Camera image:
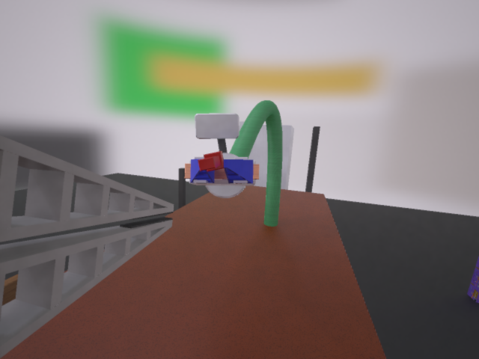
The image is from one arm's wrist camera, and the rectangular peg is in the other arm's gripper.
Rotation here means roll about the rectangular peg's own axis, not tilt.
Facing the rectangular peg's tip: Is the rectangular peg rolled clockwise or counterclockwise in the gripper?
Counterclockwise
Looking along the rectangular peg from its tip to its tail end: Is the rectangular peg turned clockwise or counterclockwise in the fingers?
Counterclockwise
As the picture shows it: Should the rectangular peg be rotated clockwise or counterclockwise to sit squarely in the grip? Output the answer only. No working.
Clockwise
